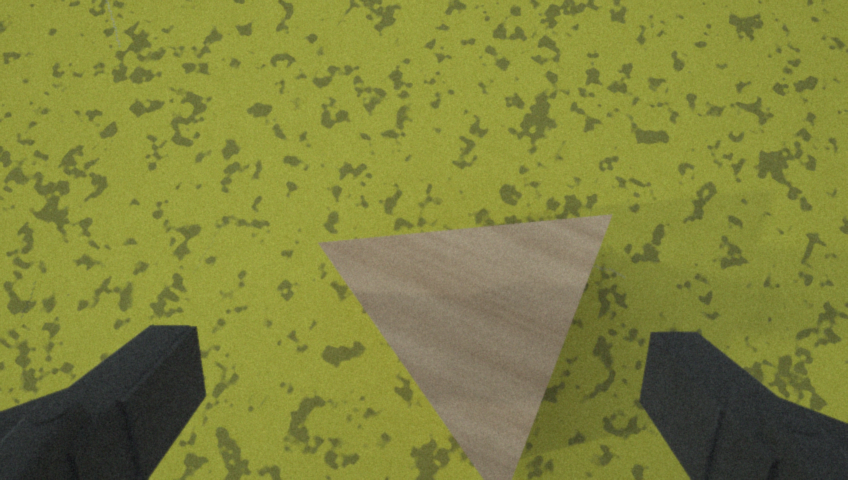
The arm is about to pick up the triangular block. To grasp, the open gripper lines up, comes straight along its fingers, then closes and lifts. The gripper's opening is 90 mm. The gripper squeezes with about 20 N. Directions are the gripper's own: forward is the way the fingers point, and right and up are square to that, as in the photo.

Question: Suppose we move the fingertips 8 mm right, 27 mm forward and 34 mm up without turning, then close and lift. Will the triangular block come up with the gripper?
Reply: No
